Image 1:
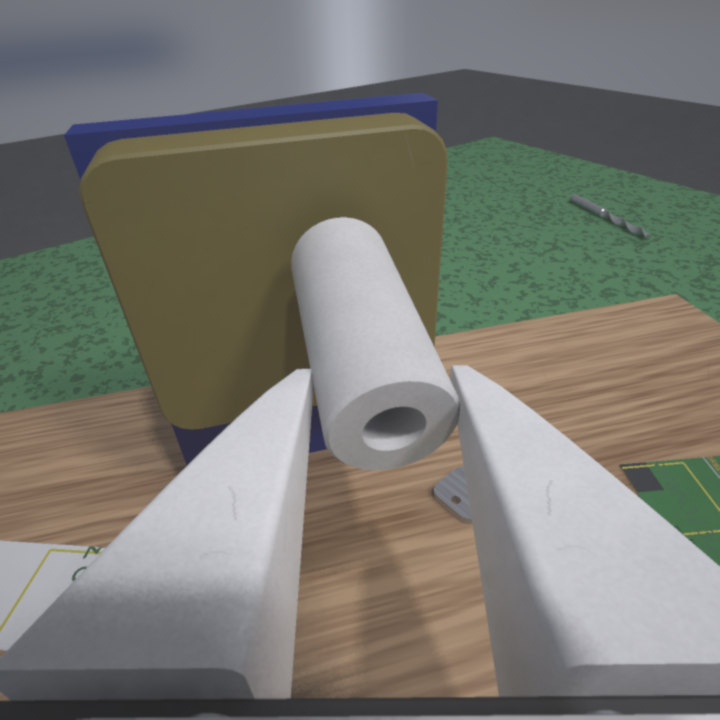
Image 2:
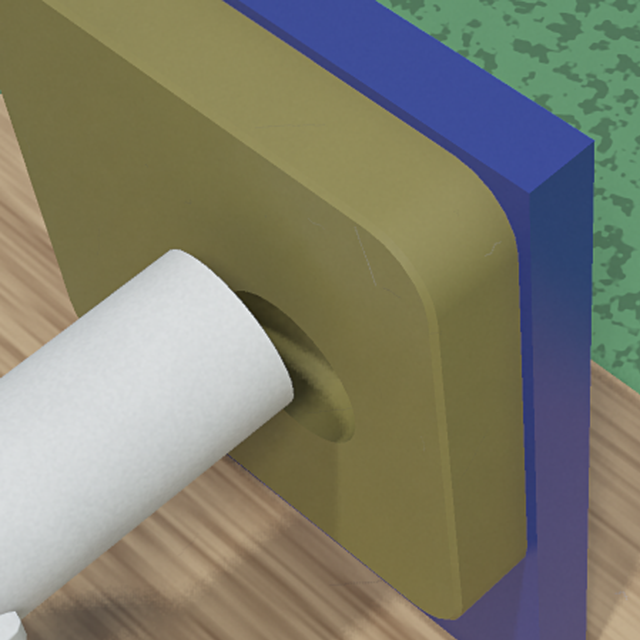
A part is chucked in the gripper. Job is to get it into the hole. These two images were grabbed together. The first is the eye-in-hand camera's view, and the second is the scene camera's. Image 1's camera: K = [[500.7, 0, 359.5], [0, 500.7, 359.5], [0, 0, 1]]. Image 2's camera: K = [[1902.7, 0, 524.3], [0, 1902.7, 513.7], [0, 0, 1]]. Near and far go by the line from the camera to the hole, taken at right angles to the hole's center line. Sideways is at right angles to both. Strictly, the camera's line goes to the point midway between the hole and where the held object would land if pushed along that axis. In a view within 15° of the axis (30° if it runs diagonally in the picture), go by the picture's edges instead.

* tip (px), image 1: (339, 262)
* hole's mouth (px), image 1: (341, 295)
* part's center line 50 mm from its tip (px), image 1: (378, 379)
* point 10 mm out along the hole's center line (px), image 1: (348, 311)
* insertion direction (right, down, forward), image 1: [-0.25, -0.59, 0.77]
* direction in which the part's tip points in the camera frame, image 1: [-0.20, -0.66, 0.73]
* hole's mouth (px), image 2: (289, 368)
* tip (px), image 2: (229, 327)
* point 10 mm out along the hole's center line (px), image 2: (242, 406)
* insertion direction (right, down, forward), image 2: [0.68, -0.62, 0.40]
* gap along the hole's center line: 8 mm
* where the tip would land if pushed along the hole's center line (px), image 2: (269, 296)
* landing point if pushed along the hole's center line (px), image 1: (333, 251)
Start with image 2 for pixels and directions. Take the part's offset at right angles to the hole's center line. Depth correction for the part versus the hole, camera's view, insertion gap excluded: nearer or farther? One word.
farther
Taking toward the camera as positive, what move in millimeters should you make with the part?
-12 mm
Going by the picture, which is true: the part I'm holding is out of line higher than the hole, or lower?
higher
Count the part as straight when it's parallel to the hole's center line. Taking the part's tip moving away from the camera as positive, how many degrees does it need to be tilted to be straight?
6°
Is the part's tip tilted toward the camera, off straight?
Yes.
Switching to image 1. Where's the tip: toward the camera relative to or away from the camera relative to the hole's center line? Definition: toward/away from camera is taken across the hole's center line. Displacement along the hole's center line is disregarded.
toward
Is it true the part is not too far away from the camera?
Yes
